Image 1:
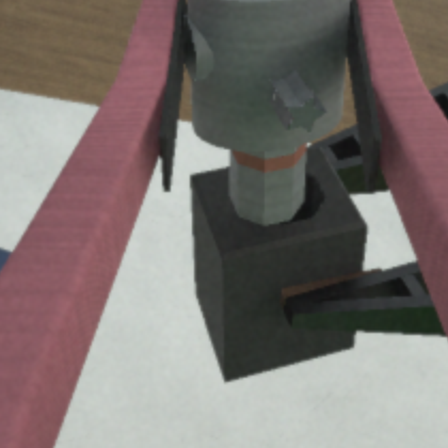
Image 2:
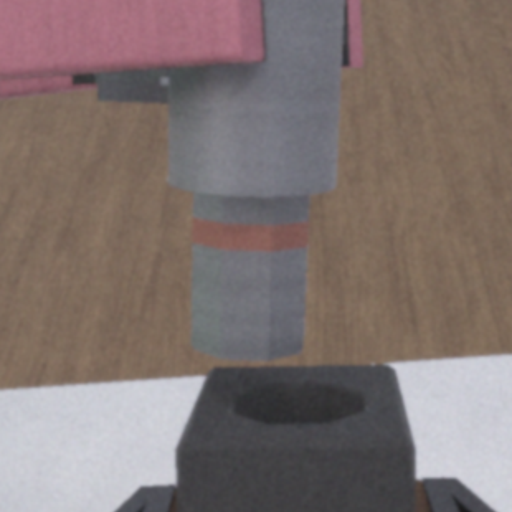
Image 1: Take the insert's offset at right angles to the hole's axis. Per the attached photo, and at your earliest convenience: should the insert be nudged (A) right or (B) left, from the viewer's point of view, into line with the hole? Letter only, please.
A
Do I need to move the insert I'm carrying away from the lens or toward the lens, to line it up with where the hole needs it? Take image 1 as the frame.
I need to move it away from the lens.
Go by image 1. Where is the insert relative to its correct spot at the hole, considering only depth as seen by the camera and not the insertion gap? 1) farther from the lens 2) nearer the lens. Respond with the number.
2
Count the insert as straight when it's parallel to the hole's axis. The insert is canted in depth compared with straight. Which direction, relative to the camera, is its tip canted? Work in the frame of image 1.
Toward the camera
